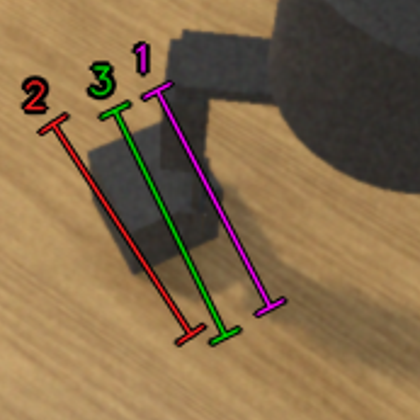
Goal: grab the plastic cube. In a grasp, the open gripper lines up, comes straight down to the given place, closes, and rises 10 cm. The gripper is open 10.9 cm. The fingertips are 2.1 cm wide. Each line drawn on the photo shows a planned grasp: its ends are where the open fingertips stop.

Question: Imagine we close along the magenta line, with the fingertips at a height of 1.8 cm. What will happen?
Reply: It's held firmly, and lifts cleanly.
